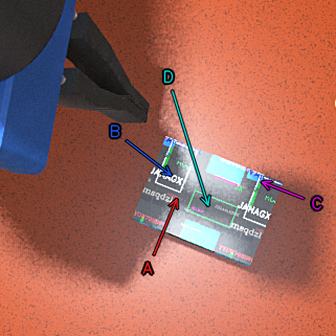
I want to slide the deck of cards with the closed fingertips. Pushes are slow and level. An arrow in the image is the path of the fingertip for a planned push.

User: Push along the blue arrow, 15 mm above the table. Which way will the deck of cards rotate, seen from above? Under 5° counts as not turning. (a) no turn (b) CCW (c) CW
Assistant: a
